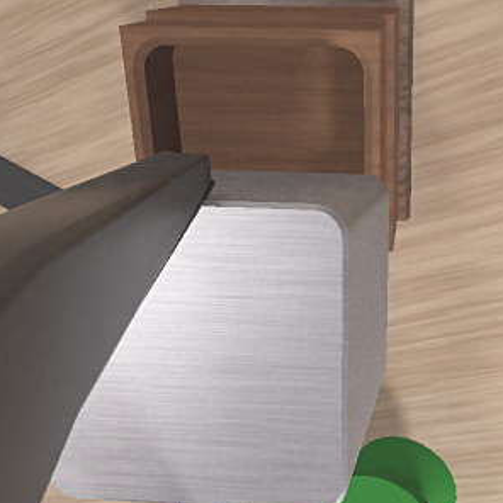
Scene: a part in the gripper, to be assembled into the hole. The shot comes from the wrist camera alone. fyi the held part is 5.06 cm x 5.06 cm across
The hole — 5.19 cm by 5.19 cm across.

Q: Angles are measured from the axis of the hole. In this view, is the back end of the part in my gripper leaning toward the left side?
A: Yes
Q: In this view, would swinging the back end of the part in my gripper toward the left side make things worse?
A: Yes
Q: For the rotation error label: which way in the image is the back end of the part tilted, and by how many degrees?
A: Left, 3°
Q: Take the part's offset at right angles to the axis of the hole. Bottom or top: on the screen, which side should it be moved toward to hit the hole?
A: top
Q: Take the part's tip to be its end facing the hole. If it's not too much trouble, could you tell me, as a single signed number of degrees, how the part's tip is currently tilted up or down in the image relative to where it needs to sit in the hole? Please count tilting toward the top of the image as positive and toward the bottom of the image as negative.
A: -10°
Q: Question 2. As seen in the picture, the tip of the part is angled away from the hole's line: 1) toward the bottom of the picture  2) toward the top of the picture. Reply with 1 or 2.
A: 1
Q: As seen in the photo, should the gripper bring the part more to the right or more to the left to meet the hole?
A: It should bring it more to the left.
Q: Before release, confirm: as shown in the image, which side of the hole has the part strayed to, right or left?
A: Right
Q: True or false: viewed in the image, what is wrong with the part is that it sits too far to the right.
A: True
